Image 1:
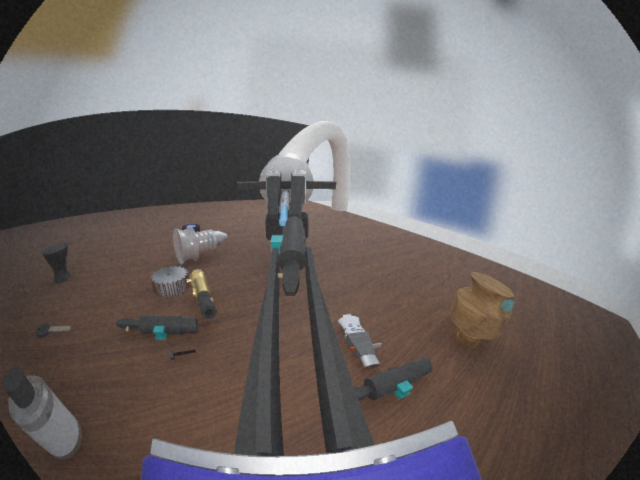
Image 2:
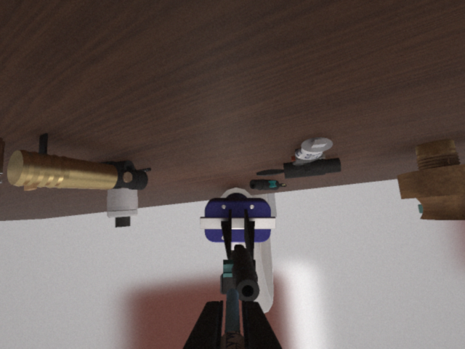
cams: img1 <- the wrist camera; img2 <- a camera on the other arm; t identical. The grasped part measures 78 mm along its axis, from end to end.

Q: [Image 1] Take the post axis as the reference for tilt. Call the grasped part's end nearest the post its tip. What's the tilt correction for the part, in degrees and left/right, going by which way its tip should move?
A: 2° left

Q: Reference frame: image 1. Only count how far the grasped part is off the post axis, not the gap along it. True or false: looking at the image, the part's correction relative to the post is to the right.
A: False

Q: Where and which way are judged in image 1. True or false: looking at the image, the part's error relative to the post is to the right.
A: True

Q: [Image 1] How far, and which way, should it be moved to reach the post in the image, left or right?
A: 8 mm left

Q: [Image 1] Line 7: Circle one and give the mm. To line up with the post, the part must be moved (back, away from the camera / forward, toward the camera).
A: Back, away from the camera, 2 mm

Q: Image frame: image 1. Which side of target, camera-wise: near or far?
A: Near.

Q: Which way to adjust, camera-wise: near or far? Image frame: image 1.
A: Far.
